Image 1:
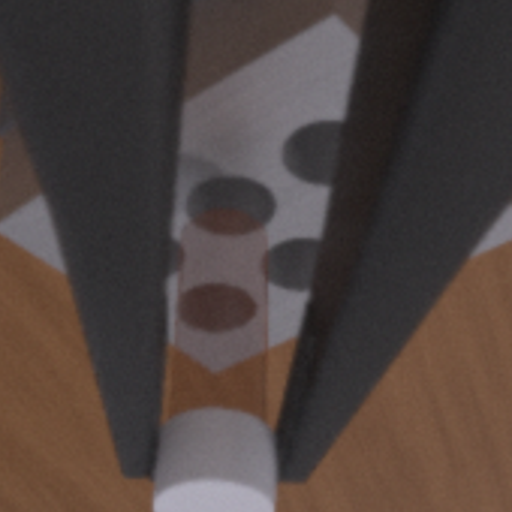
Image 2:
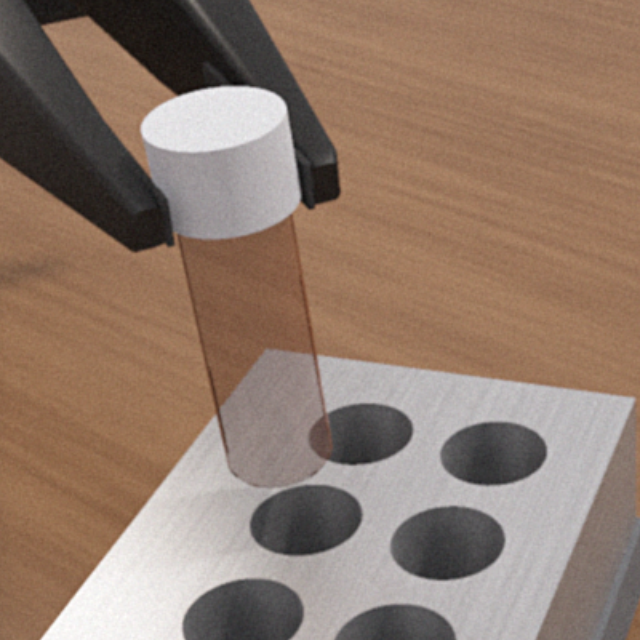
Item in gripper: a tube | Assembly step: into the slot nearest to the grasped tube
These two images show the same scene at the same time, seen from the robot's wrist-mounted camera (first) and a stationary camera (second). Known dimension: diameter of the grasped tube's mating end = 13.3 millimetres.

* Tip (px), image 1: [224, 234]
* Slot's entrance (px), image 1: [230, 206]
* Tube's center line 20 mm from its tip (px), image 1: [220, 340]
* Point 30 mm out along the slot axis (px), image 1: [233, 361]
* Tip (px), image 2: [281, 458]
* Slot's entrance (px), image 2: [306, 519]
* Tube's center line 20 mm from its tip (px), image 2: [254, 325]
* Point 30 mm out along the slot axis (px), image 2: [278, 319]
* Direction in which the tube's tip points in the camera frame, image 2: [0.07, 0.84, 0.54]
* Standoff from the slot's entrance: 8 mm
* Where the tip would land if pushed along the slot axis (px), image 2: [288, 510]
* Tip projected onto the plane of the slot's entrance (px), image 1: [224, 194]
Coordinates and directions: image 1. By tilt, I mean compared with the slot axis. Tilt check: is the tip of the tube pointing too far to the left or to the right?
right
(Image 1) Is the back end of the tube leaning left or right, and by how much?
Left, 2°
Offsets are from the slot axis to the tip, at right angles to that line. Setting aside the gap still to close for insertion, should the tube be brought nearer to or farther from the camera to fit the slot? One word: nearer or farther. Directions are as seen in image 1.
farther
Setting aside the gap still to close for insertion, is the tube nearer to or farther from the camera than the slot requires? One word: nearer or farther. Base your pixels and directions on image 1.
nearer
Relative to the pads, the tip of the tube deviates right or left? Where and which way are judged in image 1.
Right
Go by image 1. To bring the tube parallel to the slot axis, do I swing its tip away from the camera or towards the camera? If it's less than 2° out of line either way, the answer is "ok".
ok
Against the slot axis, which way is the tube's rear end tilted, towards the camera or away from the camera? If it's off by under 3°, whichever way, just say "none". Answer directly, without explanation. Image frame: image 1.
none
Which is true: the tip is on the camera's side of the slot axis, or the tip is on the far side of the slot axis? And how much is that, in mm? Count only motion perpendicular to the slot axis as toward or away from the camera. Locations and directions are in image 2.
2 mm to the far side
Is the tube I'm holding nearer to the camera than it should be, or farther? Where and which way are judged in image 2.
It's farther than it should be.
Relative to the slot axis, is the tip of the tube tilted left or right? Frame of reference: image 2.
Right
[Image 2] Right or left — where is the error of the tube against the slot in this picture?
Left
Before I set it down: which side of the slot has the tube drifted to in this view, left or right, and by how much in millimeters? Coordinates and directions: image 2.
Left, 2 millimeters
